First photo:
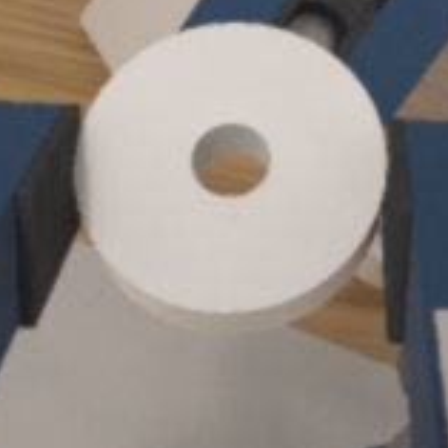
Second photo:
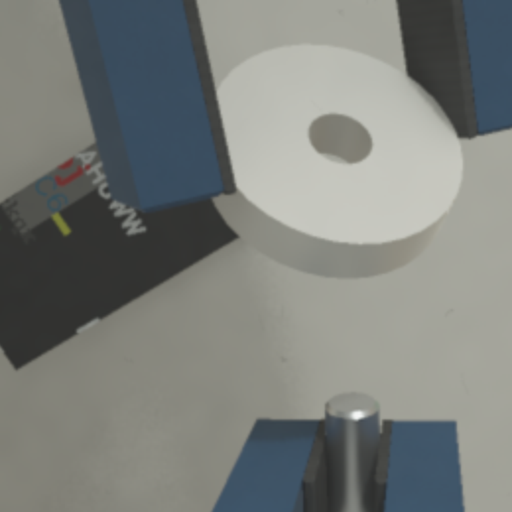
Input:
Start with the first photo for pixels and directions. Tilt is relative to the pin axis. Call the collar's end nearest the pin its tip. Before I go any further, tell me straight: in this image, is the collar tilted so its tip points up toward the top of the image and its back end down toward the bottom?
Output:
No
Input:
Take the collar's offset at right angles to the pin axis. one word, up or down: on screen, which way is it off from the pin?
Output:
down
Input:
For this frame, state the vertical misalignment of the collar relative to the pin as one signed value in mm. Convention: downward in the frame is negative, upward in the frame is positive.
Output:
-6.9 mm
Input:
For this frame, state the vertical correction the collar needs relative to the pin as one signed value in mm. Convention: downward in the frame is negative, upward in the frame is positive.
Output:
+6.9 mm
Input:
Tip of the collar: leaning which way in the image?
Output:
Left
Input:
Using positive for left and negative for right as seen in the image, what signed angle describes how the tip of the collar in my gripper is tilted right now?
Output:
5.7°
